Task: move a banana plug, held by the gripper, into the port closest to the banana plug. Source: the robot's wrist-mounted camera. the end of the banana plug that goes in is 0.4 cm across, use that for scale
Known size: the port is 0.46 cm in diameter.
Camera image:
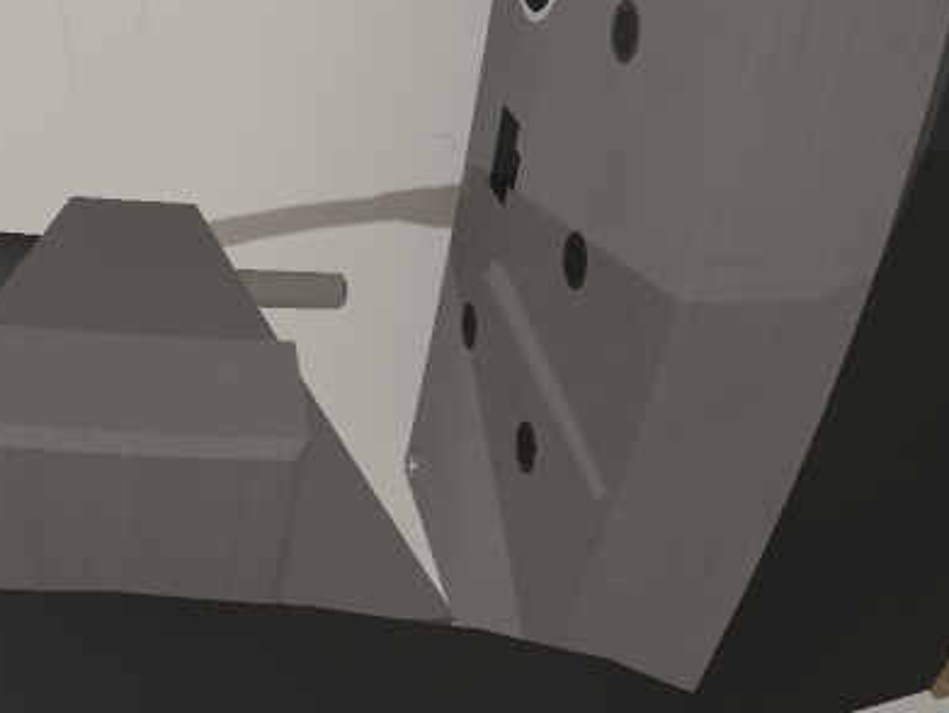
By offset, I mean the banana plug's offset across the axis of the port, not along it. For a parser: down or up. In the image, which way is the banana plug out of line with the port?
down
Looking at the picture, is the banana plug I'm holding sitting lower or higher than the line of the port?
lower
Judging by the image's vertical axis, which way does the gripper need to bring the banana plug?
Up
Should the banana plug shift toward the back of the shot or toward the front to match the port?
Toward the front
